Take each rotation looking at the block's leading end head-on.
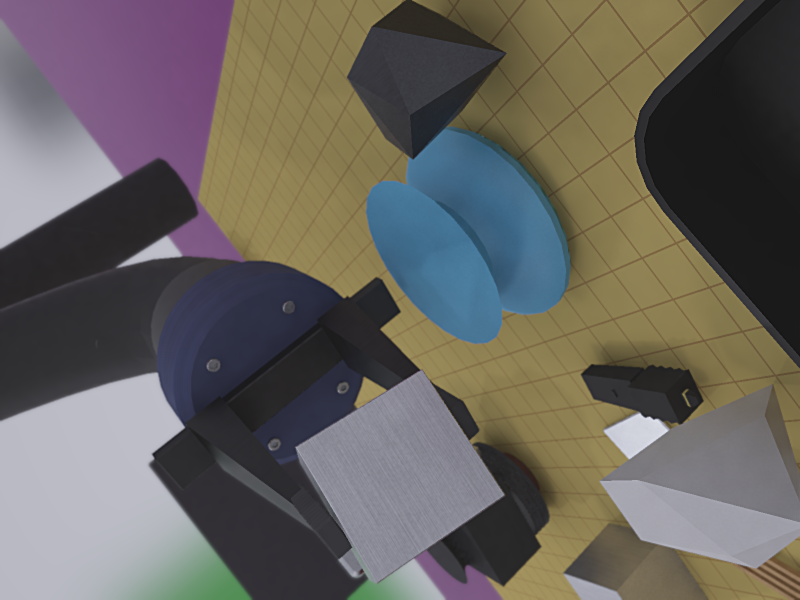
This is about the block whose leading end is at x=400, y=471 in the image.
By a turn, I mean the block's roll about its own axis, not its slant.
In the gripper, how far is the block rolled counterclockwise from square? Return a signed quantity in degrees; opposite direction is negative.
-9
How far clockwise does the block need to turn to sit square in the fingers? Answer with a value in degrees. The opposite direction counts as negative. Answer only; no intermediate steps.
-9
